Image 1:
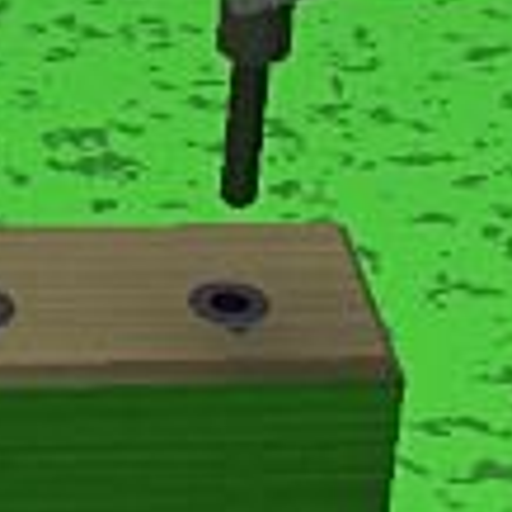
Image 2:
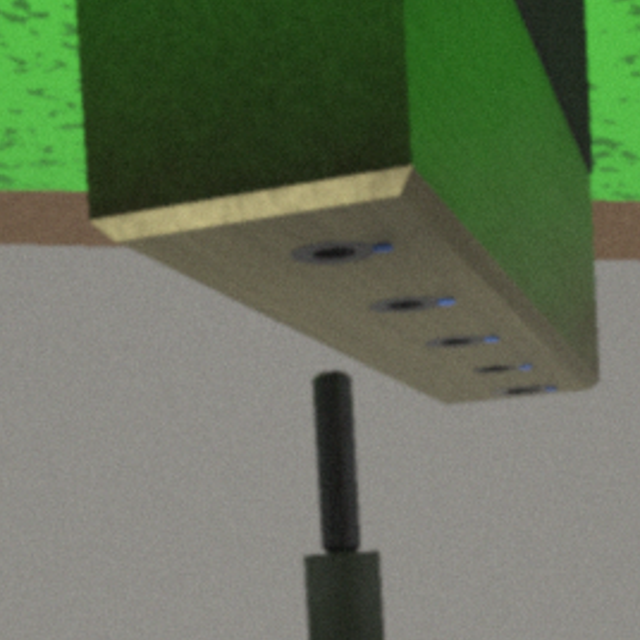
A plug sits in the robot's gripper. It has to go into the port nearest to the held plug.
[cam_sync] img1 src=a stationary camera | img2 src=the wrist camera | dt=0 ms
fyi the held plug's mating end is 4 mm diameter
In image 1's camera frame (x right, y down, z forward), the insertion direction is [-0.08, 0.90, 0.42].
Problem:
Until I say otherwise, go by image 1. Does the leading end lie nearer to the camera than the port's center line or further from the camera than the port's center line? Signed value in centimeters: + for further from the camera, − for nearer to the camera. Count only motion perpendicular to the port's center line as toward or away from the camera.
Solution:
0.10
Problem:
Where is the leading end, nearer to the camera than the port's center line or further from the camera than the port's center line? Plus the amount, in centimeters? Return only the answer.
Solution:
0.10 cm further
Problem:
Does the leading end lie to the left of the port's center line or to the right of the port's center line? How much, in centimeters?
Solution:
0.03 cm left
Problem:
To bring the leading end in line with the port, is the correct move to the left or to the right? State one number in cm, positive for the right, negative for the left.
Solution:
0.03
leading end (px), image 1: [237, 201]
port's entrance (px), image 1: [229, 303]
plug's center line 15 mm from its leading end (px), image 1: [250, 73]
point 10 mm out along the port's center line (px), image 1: [238, 220]
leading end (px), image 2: [331, 373]
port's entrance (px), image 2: [334, 252]
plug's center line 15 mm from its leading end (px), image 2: [340, 523]
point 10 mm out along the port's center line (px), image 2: [339, 354]
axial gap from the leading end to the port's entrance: 1.17 cm
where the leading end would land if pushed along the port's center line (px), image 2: [324, 254]
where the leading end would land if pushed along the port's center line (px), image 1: [228, 298]
